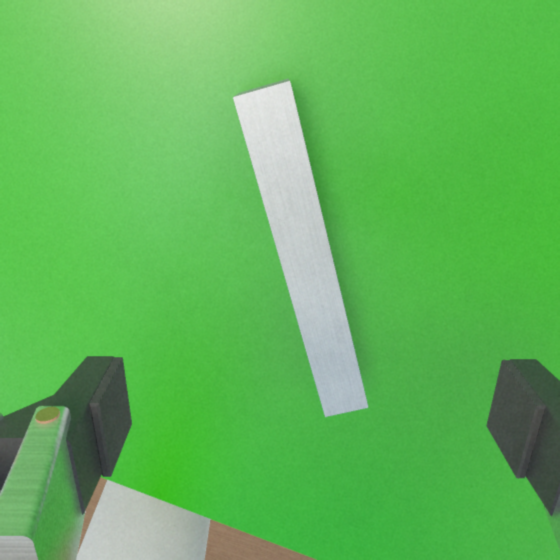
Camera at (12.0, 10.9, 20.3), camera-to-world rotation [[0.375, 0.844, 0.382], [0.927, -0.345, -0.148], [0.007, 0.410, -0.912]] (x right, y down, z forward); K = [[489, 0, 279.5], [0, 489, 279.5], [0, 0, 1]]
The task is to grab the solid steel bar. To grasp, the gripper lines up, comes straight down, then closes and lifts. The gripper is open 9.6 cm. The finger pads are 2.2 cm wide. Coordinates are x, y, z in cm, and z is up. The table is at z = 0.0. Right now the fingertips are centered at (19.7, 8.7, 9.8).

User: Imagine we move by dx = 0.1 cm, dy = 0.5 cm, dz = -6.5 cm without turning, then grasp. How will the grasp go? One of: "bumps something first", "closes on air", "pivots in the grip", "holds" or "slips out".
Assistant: closes on air

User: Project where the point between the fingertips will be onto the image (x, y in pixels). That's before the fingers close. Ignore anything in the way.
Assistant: (313, 286)

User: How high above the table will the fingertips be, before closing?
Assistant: 3.3 cm

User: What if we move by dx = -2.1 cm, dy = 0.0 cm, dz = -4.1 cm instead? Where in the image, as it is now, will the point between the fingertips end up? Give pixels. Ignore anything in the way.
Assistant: (280, 264)

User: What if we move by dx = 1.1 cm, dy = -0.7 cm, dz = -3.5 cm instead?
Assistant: (295, 359)

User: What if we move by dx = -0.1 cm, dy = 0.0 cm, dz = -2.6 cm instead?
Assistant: (304, 336)

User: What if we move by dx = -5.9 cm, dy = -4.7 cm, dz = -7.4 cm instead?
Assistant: (123, 185)

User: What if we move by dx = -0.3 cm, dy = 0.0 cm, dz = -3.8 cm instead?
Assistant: (301, 315)

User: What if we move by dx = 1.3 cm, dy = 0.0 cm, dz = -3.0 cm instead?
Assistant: (319, 366)

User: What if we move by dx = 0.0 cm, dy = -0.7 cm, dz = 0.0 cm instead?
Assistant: (285, 400)
